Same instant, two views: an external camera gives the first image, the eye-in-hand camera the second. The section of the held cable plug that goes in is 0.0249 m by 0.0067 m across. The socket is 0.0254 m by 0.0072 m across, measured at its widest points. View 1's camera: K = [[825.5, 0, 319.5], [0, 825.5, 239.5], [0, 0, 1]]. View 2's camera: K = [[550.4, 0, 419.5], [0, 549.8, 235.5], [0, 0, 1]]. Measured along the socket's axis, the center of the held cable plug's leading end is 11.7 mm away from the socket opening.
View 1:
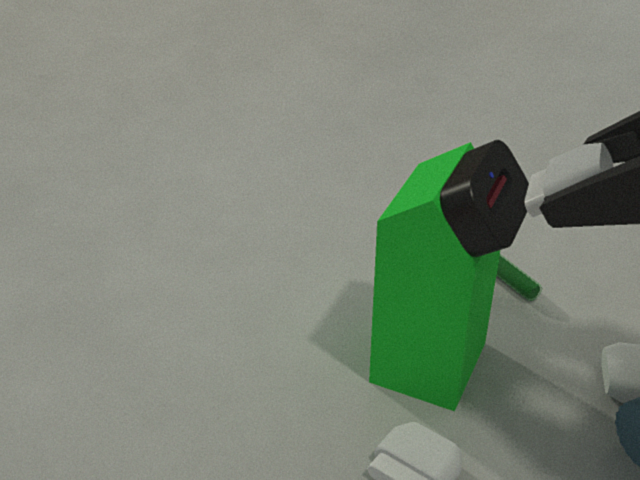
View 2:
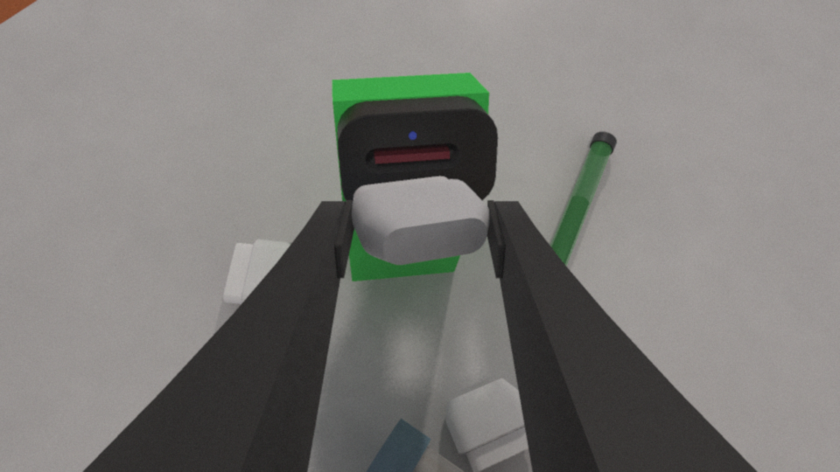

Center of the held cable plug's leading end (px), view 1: (532, 195)
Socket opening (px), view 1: (499, 190)
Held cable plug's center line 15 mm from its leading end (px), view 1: (574, 177)
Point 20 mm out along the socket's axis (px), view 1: (551, 171)
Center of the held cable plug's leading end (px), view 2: (403, 192)
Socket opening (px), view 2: (413, 158)
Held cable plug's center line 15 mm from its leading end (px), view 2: (420, 218)
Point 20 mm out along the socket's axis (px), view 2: (424, 189)
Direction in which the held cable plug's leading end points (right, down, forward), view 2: [-0.29, -0.46, 0.84]
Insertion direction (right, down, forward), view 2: [-0.14, -0.49, 0.86]
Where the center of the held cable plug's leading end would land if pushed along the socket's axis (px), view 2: (397, 174)
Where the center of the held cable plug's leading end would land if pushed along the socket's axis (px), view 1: (502, 206)
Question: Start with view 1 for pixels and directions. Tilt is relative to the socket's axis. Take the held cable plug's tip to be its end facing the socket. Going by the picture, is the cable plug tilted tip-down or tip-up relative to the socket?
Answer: tip-down
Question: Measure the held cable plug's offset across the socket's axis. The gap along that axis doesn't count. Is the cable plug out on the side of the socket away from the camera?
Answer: No
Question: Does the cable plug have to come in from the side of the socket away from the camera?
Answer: No
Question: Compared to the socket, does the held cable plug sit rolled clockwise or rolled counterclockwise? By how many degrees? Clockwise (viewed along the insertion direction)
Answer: 1 degree clockwise
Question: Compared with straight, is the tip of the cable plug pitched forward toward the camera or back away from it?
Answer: The tip is pitched forward toward the camera.
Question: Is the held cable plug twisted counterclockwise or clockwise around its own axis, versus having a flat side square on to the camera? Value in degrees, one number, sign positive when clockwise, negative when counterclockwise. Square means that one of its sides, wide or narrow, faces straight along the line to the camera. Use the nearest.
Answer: -21
